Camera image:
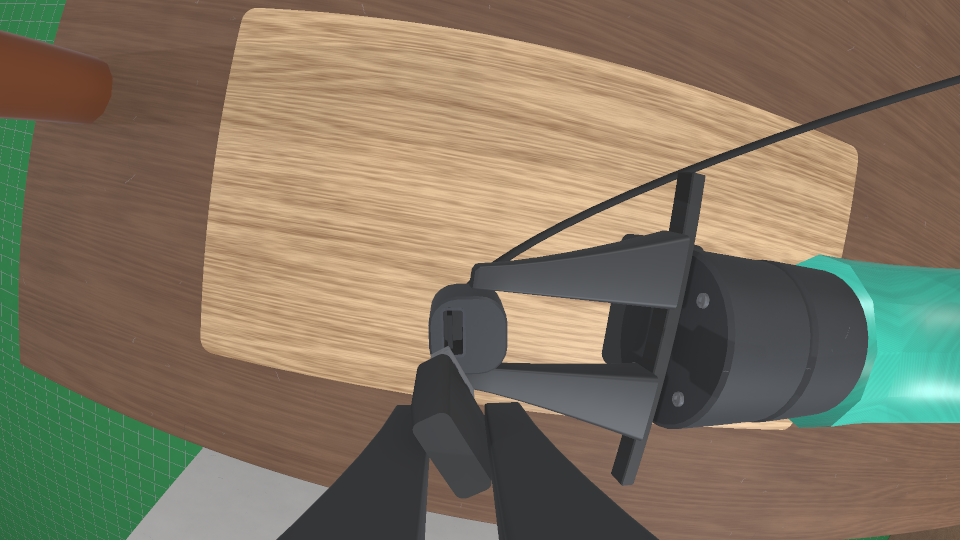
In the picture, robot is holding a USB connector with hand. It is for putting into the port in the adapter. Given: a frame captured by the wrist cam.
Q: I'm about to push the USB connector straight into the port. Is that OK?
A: No. Turn the USB connector 26.8° clockwise, as seen from its tail end. Then slide it straight in.
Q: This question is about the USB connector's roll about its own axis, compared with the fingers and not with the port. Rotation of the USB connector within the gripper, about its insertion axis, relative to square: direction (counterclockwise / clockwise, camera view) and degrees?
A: counterclockwise, 26.8°
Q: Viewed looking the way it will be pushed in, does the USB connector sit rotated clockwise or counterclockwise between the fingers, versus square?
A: counterclockwise
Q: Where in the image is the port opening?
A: (453, 332)
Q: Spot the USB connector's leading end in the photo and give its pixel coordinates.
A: (452, 372)
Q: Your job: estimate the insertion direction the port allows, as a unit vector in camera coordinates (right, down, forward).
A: [-0.03, -0.18, 0.98]
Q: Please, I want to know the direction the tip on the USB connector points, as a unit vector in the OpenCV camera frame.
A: [-0.03, -0.18, 0.98]
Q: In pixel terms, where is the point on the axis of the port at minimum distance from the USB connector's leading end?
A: (453, 372)
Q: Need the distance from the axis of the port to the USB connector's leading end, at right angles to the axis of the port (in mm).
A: 0.2 mm
